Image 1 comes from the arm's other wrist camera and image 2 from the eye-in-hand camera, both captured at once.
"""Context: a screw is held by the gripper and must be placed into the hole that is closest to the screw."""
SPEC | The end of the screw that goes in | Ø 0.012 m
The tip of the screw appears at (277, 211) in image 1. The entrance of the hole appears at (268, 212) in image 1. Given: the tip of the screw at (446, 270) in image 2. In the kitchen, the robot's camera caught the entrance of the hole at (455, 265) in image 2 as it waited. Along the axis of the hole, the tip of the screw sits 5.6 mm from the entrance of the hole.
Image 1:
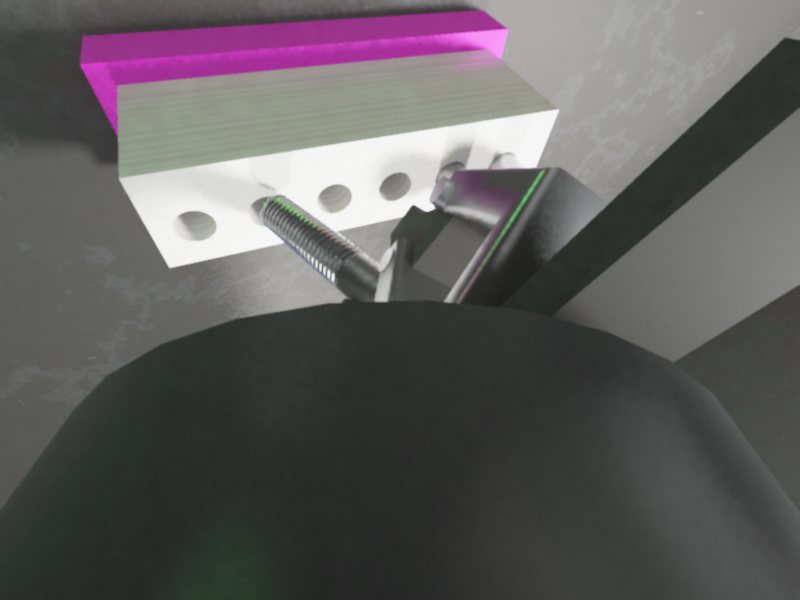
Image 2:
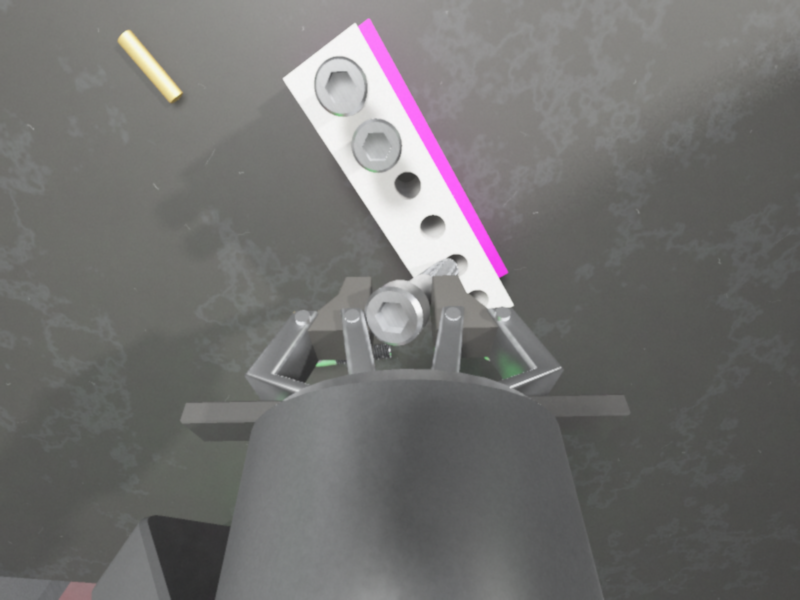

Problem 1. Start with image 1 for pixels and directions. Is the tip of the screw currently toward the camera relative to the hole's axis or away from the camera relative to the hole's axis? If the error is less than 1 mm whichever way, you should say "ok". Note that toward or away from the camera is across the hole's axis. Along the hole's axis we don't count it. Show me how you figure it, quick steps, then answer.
Image 1: tip at (277, 211), hole at (268, 212)
Image 2: tip at (446, 270), hole at (455, 265)
Let g be the gap along the axis, d the offset away from image 1's camera, and s the offset to the right in image 1
s ≈ 2.8 mm
In image 1 it looks 0.5 mm out along the axis: 0.65 g + 0.76 d - 0.01 s = 0.5
In image 2 it looks -4.7 mm across the axis (right is positive): 0.97 d - 0.25 s = -4.7
Solving: g = 5.6 mm, d = -4.1 mm
So: Toward
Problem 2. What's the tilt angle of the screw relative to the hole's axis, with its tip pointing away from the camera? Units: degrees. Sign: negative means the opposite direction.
10
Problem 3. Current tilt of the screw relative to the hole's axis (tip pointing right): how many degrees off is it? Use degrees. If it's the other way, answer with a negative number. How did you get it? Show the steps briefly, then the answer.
Tip at (277, 211)
30 mm back along its center line: (332, 255)
If it were straight, that would be at (301, 282)
The difference has a component of 36.8 px right
At about 3.75 px/mm, that's 36.8 / 3.75 = 9.8 mm
Its back end leans asin(9.8 / 30) = 19° that way, so its tip points left
So: -19
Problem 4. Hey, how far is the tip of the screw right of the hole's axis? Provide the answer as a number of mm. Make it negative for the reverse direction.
2.8
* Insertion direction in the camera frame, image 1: [-0.38, -0.76, 0.53]
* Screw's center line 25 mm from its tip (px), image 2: (433, 281)
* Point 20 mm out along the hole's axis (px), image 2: (461, 281)
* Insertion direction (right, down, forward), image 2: [0.00, -0.43, 0.90]
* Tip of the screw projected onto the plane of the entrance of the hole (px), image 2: (445, 265)
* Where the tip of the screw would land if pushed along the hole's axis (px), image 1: (273, 200)
